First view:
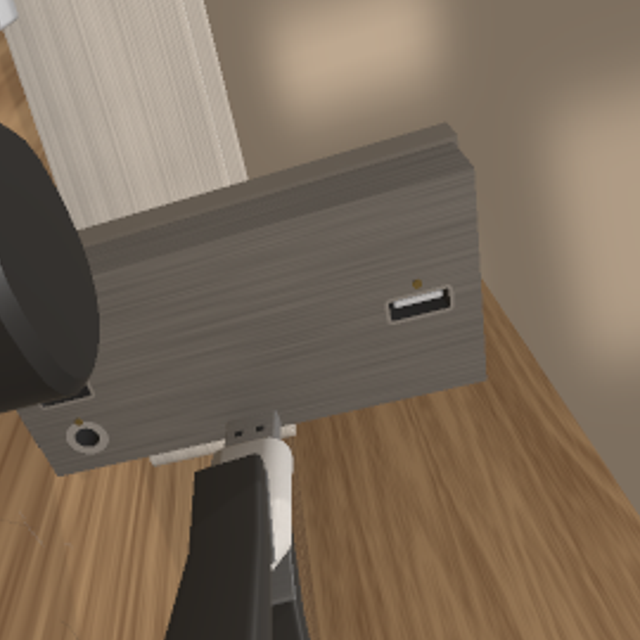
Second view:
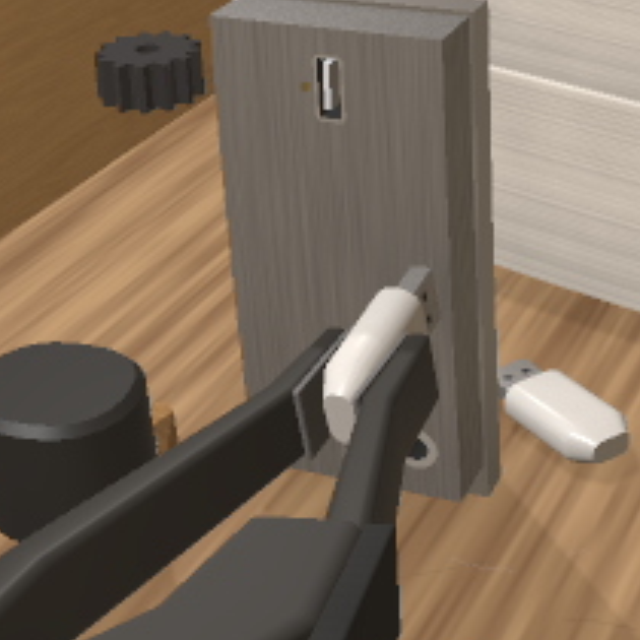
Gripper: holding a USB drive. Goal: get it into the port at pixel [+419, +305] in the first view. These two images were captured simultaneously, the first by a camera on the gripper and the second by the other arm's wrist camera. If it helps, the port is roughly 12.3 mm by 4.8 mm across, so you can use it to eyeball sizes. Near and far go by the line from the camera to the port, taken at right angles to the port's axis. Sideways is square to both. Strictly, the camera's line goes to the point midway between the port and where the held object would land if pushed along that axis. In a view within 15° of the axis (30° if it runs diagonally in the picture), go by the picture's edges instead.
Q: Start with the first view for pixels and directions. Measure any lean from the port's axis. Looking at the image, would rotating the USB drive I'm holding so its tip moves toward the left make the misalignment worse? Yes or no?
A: No
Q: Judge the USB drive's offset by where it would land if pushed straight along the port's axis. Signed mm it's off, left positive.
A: 40 mm
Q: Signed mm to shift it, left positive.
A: -40 mm
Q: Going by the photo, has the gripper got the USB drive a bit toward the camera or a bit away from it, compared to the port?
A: A bit away from the camera, 19 mm.
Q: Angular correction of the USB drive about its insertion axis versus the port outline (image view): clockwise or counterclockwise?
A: clockwise
